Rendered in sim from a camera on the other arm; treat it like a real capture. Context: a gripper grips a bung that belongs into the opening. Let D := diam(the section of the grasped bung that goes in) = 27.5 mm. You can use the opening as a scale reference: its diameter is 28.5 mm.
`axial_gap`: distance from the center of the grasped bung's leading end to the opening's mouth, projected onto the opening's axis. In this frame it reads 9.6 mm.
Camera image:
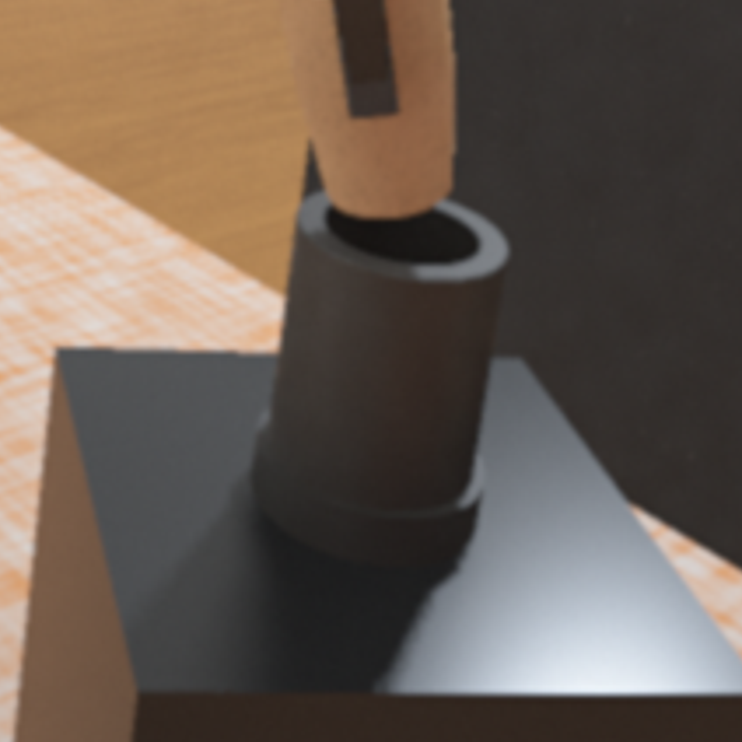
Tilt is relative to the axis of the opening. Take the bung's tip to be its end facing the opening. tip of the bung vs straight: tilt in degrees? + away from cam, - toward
+8°
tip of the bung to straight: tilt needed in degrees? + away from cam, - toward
-8°
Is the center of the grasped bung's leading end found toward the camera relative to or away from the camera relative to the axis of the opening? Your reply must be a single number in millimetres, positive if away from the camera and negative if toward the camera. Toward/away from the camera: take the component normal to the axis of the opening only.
-4
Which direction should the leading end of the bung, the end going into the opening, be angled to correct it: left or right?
left
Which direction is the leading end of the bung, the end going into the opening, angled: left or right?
right
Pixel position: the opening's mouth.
(401, 229)
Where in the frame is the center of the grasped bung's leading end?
(389, 185)
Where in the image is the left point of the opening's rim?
(323, 214)
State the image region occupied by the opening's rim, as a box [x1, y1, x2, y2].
[323, 195, 481, 266]
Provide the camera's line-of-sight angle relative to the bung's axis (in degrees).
61°
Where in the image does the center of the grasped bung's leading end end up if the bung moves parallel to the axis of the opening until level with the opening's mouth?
(381, 235)
